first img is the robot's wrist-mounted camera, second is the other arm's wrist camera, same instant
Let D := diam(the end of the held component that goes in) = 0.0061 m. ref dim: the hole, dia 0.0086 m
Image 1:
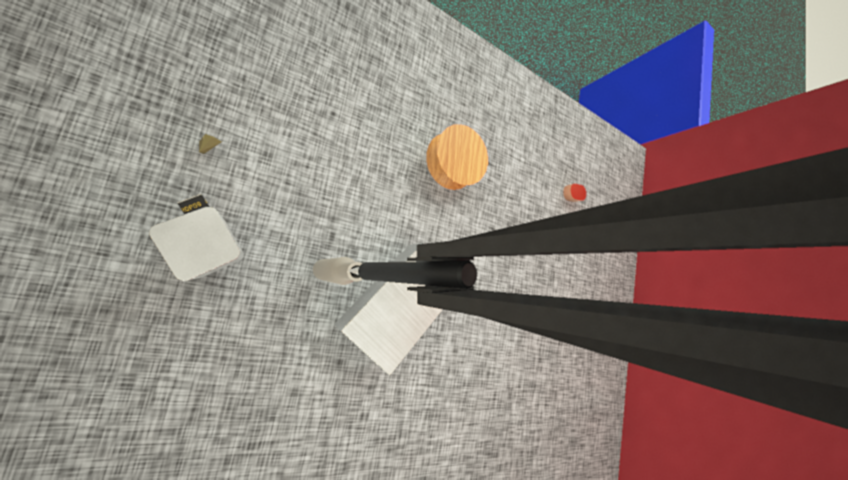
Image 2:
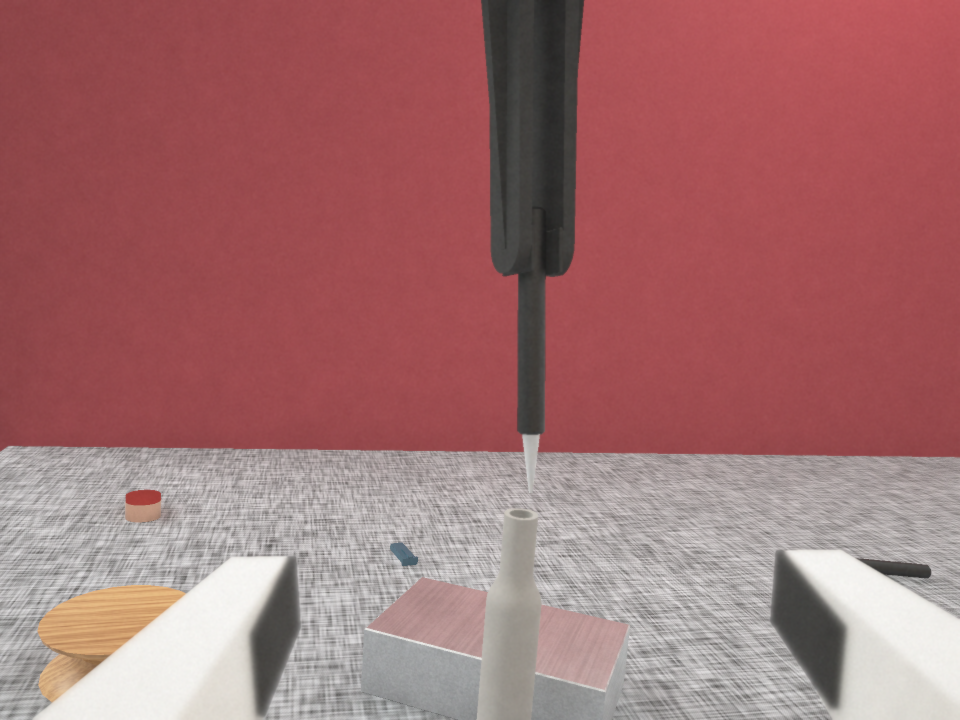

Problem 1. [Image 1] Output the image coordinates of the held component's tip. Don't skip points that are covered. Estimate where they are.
(350, 270)

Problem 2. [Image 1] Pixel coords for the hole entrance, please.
(356, 271)

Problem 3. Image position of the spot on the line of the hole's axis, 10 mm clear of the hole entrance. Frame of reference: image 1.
(361, 272)

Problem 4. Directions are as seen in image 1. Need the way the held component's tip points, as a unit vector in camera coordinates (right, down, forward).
[-0.60, 0.04, 0.80]

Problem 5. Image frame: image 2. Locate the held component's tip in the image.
(530, 492)

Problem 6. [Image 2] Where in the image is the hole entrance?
(521, 514)

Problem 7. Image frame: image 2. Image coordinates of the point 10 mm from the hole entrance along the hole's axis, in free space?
(523, 487)

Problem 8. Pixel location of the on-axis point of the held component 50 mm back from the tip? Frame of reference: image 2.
(531, 348)

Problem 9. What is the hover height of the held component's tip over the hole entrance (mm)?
10 mm

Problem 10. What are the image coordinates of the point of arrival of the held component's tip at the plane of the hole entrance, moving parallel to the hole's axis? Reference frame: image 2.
(528, 520)

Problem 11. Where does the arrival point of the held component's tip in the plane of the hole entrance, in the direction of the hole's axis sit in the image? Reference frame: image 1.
(345, 270)

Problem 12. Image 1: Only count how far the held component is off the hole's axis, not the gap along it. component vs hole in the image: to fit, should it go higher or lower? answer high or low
low

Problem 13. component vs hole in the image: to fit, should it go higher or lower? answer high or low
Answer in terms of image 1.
low

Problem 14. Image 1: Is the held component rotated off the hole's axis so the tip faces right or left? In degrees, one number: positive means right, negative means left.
-9

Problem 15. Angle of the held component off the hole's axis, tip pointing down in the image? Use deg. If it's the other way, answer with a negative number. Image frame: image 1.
0
